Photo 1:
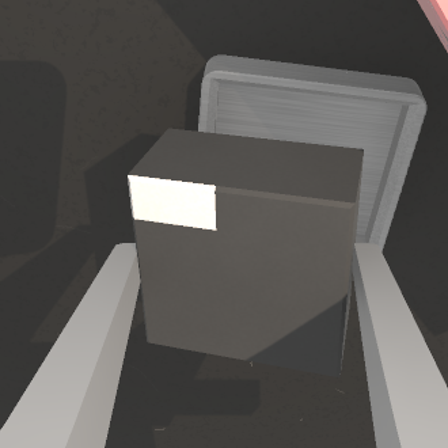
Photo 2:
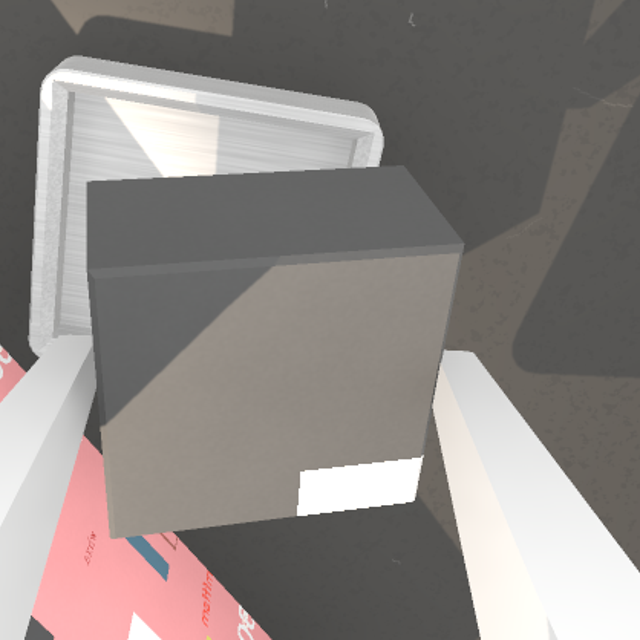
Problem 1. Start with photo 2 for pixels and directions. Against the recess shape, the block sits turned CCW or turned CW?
CCW
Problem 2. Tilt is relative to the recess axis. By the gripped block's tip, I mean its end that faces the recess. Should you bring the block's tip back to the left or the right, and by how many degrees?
The right, 13°
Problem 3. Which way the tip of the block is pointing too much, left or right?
It points too much to the left.
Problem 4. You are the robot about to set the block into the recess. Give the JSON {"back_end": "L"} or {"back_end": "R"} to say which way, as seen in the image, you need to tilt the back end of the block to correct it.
{"back_end": "L"}
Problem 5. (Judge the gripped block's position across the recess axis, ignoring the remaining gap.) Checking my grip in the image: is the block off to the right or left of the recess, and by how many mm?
Right, 9.0 mm
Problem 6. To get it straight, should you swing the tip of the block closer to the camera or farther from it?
farther
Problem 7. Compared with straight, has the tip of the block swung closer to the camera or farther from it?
closer
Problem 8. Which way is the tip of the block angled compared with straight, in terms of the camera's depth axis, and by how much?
Toward the camera, 4°
